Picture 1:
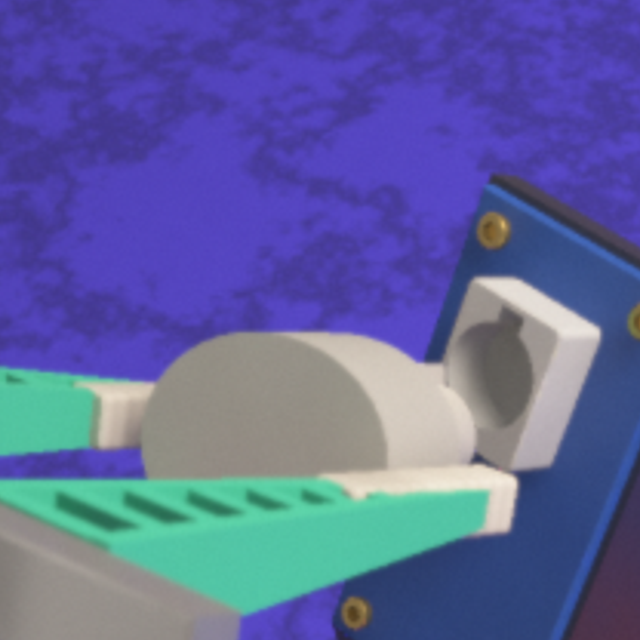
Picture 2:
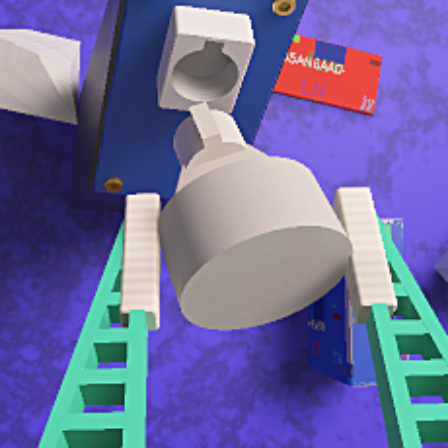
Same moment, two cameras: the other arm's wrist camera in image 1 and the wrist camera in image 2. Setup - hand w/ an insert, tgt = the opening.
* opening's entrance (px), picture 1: (489, 376)
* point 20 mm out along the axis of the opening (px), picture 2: (211, 134)
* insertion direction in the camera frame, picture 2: [-0.06, -0.74, 0.67]
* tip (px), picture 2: (204, 134)
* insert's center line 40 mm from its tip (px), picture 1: (285, 448)
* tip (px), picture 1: (429, 435)
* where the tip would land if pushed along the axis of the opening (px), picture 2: (201, 103)
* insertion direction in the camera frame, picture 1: [0.54, -0.16, 0.83]
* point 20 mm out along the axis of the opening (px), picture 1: (403, 380)
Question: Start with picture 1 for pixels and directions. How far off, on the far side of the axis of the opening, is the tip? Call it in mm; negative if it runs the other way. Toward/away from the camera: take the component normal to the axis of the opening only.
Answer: 3.7
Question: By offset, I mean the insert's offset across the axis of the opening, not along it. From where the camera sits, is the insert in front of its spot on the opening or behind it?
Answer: behind
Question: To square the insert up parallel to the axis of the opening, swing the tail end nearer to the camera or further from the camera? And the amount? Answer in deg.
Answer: further, 12.3°
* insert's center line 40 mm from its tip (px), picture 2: (258, 258)
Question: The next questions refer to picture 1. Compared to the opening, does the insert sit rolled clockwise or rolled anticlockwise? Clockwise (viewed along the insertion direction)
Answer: anticlockwise
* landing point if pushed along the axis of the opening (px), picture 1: (475, 431)
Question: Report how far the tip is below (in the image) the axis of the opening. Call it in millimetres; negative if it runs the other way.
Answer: 8.2
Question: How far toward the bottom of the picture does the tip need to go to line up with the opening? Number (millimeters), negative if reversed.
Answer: -8.2
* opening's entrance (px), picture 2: (204, 76)
